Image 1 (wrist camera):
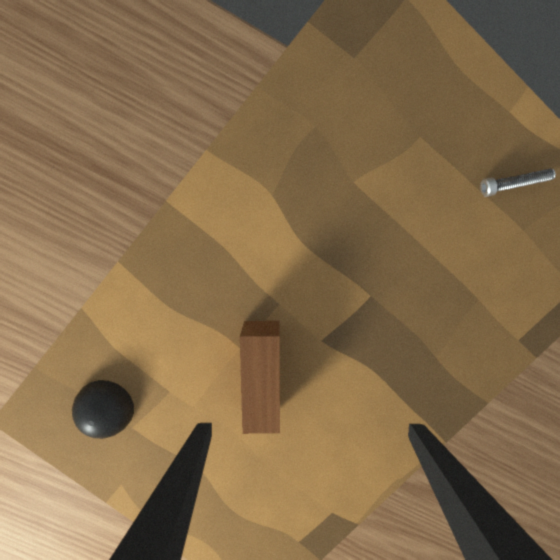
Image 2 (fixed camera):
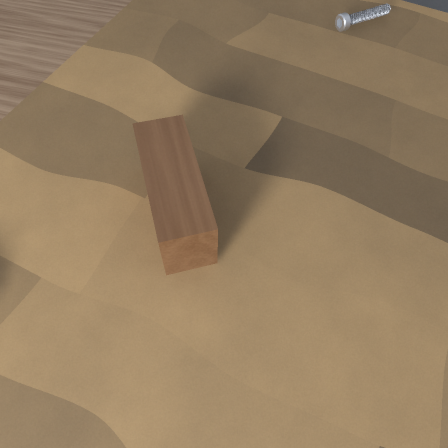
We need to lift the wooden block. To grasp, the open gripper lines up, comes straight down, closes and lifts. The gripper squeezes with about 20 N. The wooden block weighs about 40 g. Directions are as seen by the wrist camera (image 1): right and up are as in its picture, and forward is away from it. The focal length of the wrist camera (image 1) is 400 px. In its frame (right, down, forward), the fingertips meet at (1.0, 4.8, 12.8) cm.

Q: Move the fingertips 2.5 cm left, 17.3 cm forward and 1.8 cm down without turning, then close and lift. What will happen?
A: It's held firmly, and lifts cleanly.
